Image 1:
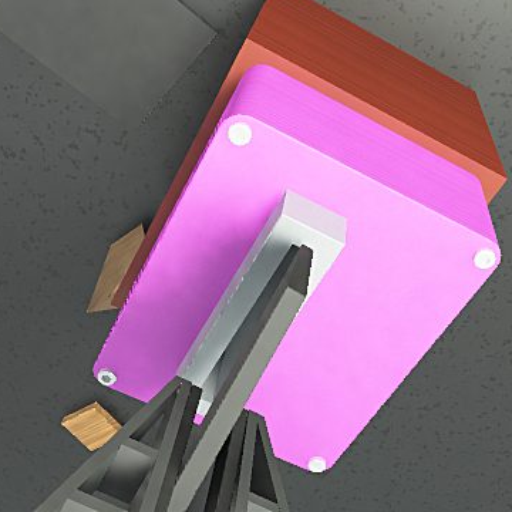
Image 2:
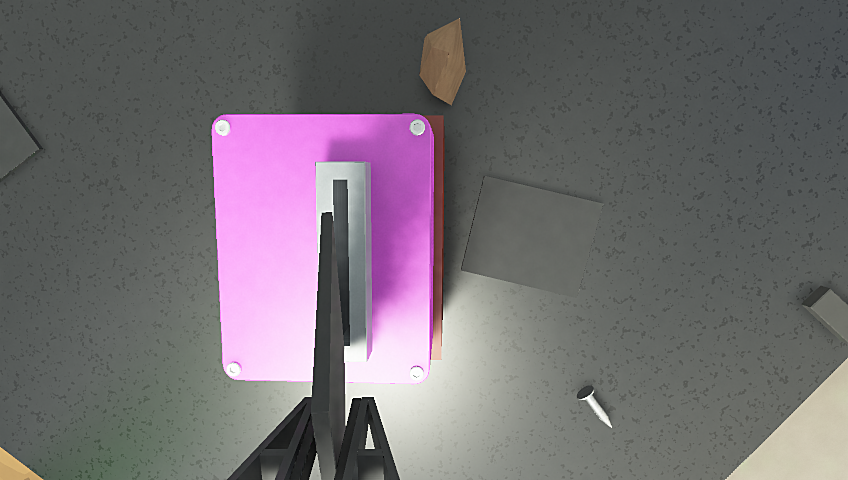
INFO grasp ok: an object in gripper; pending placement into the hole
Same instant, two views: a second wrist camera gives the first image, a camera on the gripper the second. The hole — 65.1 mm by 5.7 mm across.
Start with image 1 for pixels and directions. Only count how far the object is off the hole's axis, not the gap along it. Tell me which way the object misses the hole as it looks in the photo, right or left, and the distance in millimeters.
Right, 1 millimeter
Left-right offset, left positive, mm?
-1 mm
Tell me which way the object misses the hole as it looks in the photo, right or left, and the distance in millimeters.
Right, 1 millimeter
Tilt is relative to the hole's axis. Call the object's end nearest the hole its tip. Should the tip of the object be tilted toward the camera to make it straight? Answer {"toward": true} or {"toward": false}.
{"toward": true}
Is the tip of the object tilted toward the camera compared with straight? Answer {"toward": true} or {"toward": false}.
{"toward": false}
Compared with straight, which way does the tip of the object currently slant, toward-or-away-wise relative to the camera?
Away from the camera
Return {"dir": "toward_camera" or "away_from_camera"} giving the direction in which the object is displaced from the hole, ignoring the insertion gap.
{"dir": "toward_camera"}
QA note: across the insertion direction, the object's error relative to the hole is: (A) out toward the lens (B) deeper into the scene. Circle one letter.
A
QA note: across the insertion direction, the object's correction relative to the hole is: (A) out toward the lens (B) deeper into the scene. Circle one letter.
B
